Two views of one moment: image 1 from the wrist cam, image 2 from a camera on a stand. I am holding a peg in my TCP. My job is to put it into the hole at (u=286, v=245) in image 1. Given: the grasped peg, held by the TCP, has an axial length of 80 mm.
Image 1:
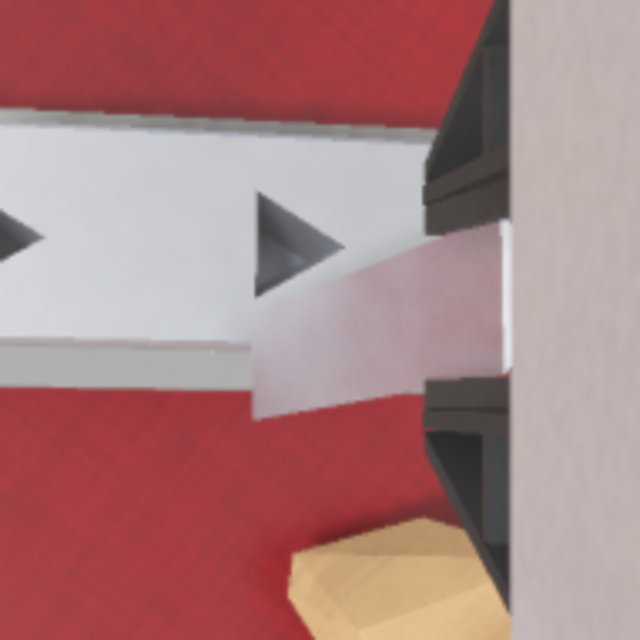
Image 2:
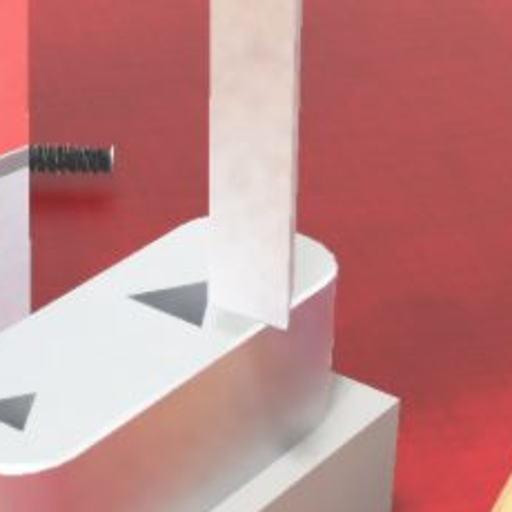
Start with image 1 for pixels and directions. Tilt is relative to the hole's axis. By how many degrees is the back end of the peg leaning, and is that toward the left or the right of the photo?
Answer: 2°, toward the right.
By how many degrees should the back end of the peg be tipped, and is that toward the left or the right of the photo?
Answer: 2°, toward the left.
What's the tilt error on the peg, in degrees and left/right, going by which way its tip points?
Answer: 2° left
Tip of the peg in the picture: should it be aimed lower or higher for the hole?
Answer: higher
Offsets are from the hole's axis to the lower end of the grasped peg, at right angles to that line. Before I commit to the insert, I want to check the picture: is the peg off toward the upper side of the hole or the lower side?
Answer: It's off toward the lower side in the picture.
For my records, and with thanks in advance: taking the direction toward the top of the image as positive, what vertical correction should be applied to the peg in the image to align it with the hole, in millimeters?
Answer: +14 mm
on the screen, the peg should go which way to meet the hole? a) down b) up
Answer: b
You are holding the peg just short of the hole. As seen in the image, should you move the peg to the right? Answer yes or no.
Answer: Yes
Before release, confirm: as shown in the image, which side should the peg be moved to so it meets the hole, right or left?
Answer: Right
